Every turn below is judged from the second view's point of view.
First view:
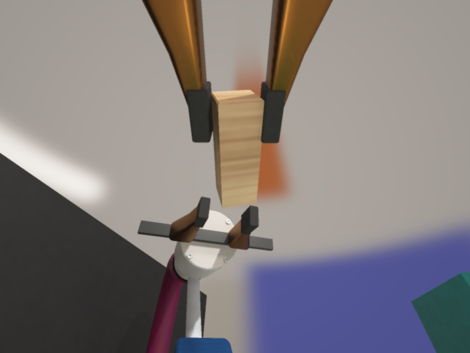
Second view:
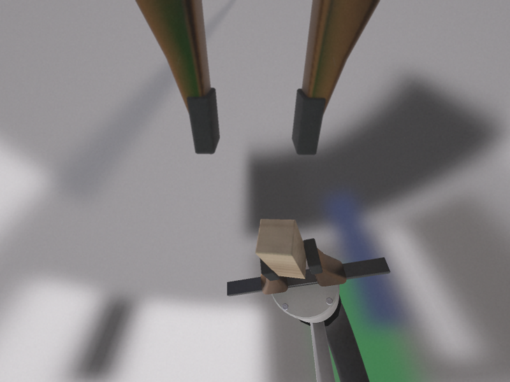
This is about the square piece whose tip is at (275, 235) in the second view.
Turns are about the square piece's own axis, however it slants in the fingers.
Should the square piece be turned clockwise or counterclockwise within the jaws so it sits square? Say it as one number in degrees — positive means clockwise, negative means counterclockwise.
-15
